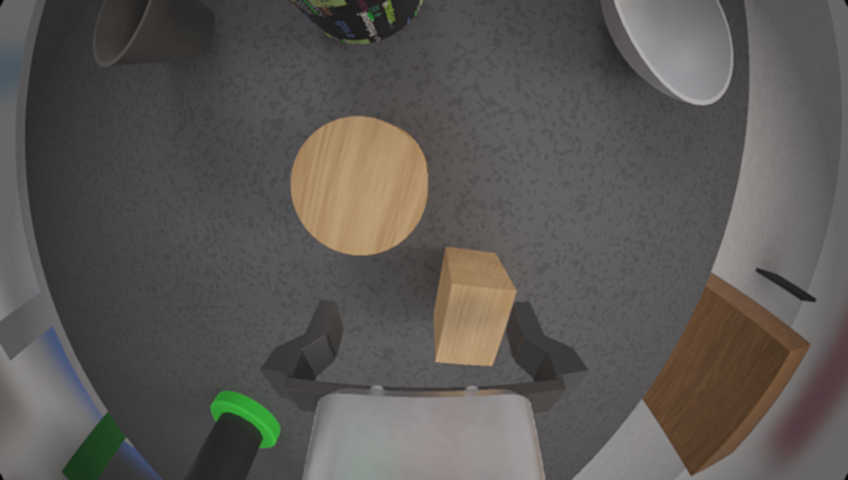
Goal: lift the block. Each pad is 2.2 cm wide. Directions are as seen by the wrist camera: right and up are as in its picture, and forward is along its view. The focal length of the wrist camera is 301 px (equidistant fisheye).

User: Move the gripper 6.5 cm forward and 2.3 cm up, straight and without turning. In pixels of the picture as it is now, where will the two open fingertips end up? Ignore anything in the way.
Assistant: (364, 263) and (486, 264)

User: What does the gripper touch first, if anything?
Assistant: The block

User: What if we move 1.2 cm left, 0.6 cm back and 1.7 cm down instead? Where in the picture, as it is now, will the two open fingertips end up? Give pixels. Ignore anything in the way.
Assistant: (317, 347) and (488, 350)

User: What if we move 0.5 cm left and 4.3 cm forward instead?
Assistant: (350, 299) and (484, 300)
